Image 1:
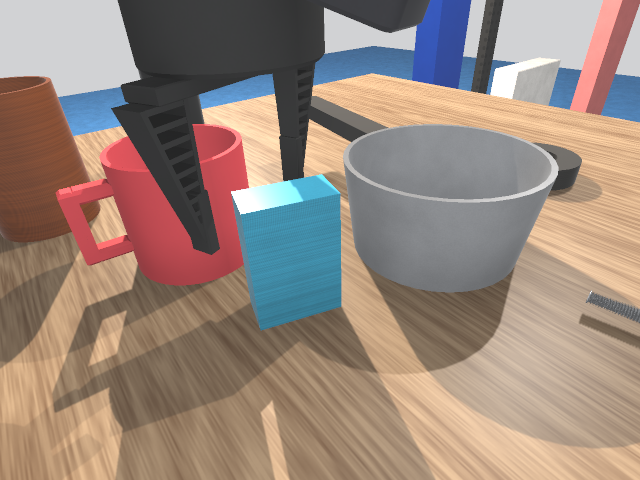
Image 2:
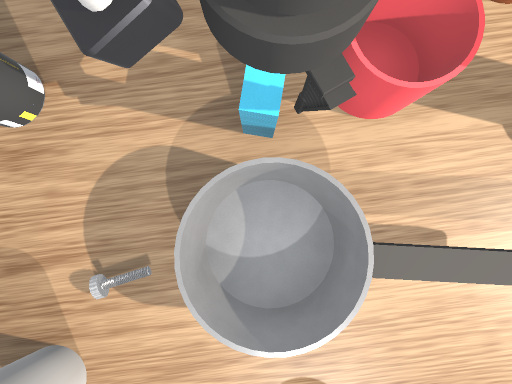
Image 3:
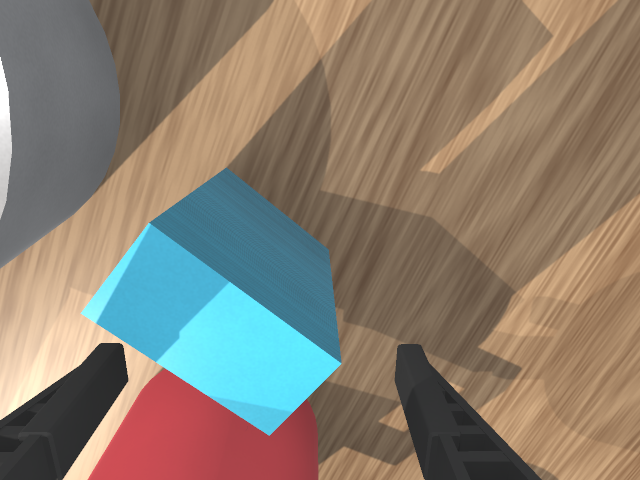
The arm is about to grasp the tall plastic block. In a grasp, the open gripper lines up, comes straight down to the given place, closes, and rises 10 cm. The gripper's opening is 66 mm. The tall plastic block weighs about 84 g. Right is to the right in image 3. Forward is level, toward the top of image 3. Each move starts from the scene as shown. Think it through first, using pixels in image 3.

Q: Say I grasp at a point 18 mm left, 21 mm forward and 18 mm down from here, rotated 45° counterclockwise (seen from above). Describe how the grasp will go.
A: Open fingertips: [122, 332] and [283, 172]
Their height above the table: 46 mm
Way in: clear.
The fingers overlap it by 28 mm from their tips.
Width at the pads: 25 mm
Once gripped, the pads press on it about 5° from head-on.
Weight: about 84 g
Center of mass: [243, 271], 13 mm horizontally from the middle of where it's gripped
The pads can hold that.
Answer: It's held firmly, and lifts cleanly.

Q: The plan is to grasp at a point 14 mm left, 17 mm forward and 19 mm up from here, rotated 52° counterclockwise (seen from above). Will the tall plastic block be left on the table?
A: Open fingertips: [88, 452] and [281, 212]
Their height above the table: 83 mm
Way in: clear.
Between the pads: nothing. They close 8 mm short of it.
Answer: Yes

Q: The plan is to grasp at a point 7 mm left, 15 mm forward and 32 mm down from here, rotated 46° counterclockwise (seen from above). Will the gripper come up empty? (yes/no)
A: Open fingertips: [181, 326] and [323, 182]
Their height above the table: 32 mm
Way in: clear.
The fingers overlap it by 43 mm from their tips.
Width at the pads: 25 mm
Once gripped, the pads press on it head-on.
Weight: about 84 g
Center of mass: [243, 271], 1 mm horizontally from the middle of where it's gripped
The pads can hold that.
Answer: no

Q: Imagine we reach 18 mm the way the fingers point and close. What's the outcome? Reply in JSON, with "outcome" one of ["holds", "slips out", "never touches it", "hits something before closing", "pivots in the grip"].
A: Open fingertips: [153, 324] and [383, 325]
Their height above the table: 46 mm
Way in: clear.
The fingers overlap it by 29 mm from their tips.
They meet a corner or a slope.
That's too steep for friction to hold.
Answer: {"outcome": "slips out"}
